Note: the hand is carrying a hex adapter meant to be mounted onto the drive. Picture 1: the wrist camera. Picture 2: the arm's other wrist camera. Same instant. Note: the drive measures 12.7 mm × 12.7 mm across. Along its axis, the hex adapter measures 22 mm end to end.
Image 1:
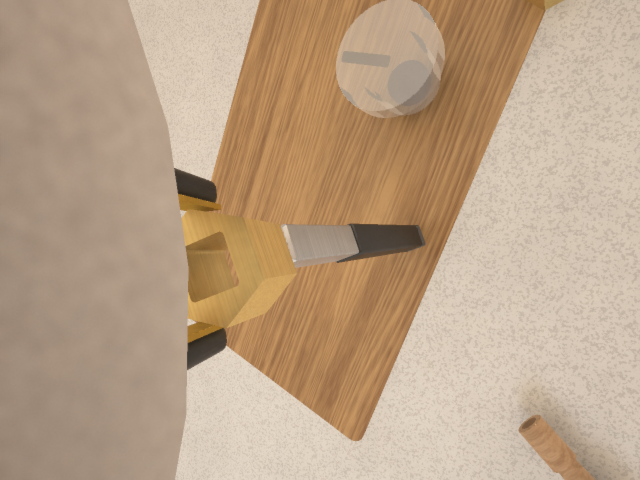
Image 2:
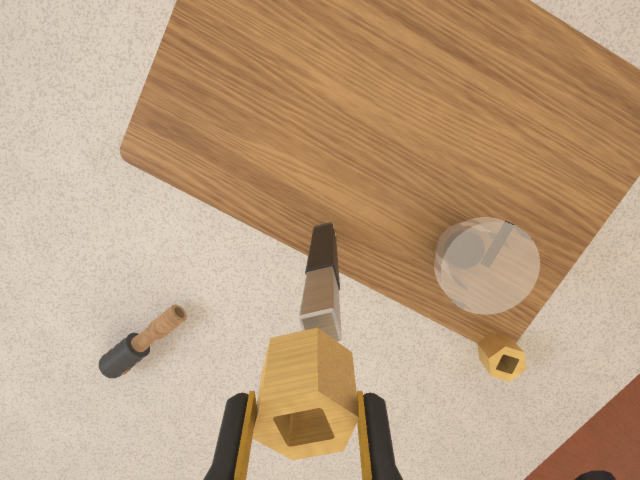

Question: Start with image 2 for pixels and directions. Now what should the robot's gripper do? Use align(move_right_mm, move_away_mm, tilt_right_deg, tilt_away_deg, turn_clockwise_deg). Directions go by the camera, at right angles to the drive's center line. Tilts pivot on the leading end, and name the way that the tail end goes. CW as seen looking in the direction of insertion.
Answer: align(3.8, -3.0, -3, -15, 1)
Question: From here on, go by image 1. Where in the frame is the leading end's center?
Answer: (250, 264)
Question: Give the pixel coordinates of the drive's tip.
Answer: (274, 248)
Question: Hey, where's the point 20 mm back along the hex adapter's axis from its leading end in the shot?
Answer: (212, 266)
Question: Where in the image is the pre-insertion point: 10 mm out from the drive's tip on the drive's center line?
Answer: (254, 249)
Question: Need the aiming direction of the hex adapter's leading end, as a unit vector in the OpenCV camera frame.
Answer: [0.27, 0.03, 0.96]
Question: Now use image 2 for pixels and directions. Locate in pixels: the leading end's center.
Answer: (306, 361)
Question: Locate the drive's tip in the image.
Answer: (320, 329)
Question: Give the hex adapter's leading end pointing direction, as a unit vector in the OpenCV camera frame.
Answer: [-0.01, -0.49, 0.87]
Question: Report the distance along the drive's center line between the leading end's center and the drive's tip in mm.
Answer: 16 mm
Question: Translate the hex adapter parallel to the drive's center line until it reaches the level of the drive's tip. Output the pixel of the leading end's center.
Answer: (308, 336)
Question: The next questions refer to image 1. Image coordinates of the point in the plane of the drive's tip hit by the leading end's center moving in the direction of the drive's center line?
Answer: (282, 260)
